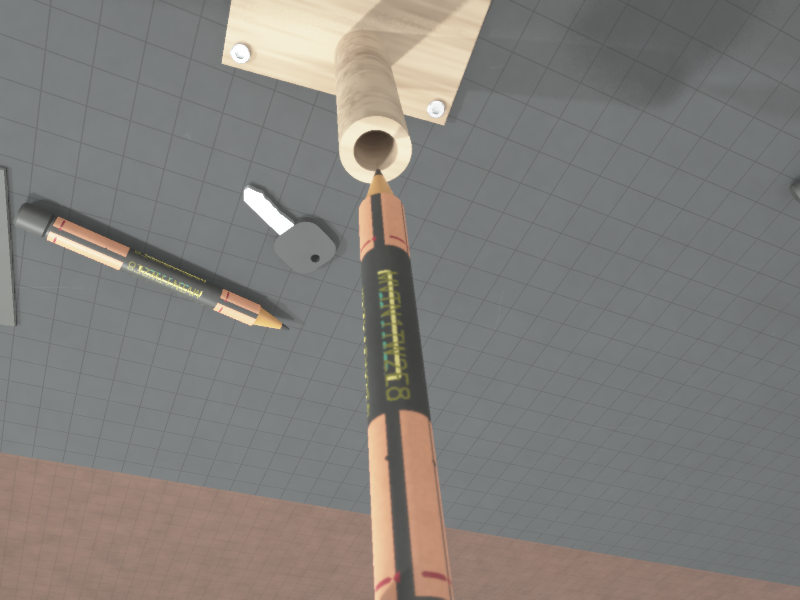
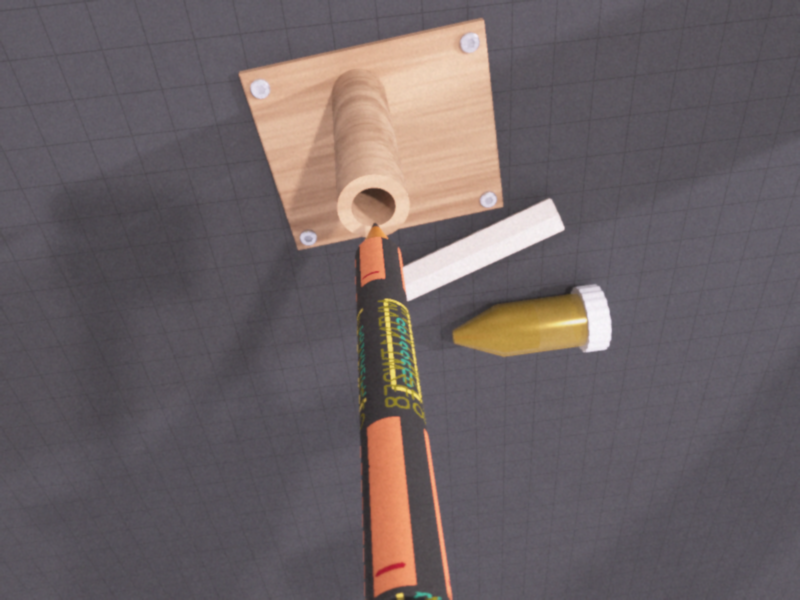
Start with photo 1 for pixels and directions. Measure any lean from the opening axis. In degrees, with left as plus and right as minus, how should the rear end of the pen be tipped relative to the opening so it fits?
-2°

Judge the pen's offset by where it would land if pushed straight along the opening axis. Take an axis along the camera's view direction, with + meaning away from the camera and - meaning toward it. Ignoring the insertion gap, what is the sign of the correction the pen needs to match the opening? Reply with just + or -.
-

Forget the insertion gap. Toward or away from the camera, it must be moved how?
Toward the camera

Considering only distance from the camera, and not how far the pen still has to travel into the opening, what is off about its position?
It is too far from the camera

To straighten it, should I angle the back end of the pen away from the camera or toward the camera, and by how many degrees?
Toward the camera, 6 degrees

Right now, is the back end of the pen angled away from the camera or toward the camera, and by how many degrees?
Away from the camera, 6 degrees
